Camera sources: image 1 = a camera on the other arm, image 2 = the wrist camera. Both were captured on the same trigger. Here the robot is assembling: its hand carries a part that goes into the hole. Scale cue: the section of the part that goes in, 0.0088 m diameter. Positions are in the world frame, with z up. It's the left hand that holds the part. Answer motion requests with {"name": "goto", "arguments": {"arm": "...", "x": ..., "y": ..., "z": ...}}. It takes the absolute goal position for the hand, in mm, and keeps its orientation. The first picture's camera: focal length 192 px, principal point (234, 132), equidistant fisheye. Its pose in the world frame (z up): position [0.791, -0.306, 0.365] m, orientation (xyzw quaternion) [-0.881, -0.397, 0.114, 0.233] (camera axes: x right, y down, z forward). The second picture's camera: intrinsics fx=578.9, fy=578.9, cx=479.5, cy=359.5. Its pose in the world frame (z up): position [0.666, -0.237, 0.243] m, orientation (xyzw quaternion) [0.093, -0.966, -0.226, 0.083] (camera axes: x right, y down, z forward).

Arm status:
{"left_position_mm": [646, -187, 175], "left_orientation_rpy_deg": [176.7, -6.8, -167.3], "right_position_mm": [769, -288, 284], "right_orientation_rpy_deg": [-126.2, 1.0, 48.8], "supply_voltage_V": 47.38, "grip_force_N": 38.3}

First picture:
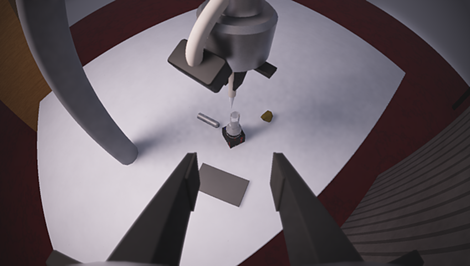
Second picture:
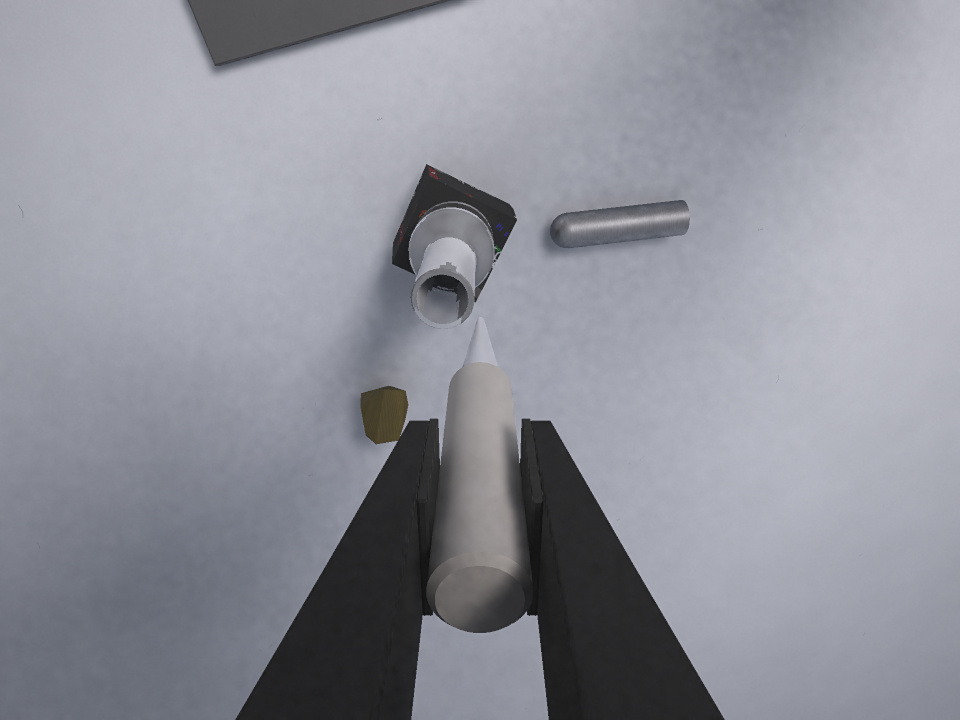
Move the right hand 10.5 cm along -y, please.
{"name": "goto", "arguments": {"arm": "right", "x": 769, "y": -393, "z": 284}}
